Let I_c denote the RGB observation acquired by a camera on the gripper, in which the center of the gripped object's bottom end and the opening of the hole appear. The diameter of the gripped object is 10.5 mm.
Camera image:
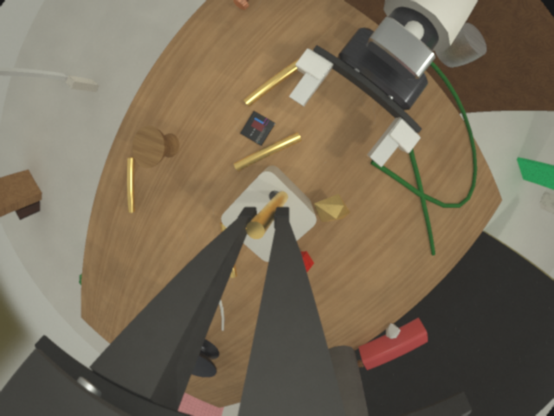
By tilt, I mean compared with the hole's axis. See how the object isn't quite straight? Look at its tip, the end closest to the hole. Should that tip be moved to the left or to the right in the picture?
Left
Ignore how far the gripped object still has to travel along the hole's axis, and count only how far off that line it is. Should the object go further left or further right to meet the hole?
left
